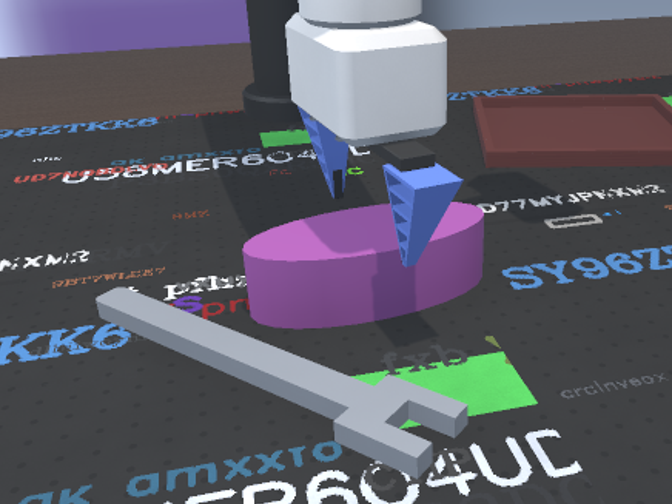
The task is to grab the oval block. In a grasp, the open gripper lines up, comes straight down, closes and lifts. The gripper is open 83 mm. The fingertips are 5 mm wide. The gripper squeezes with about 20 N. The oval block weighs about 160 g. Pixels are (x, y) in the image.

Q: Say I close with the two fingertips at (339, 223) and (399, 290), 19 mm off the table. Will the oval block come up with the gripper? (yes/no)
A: yes
